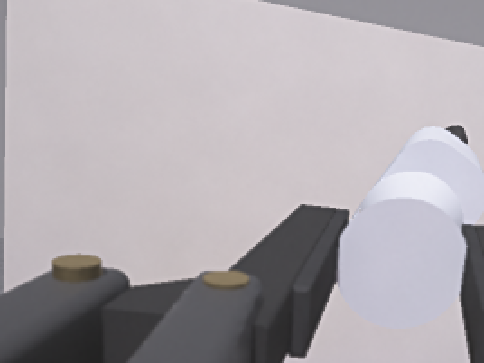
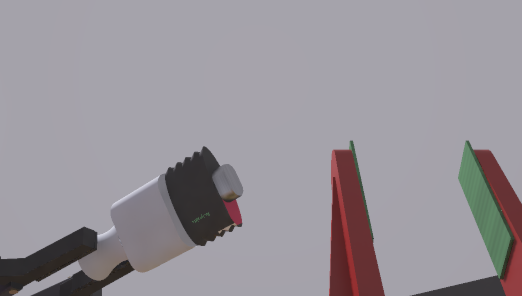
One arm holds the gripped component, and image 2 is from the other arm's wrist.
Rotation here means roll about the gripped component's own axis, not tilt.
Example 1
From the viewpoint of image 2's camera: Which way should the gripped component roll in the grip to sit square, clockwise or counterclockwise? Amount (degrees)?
clockwise, 30°

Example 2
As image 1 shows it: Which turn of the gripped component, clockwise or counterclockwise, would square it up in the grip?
counterclockwise

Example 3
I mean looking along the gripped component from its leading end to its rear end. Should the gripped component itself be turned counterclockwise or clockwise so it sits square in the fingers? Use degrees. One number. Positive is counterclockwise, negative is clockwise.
-30

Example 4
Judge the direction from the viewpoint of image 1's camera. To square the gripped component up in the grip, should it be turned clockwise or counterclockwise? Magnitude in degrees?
counterclockwise, 30°
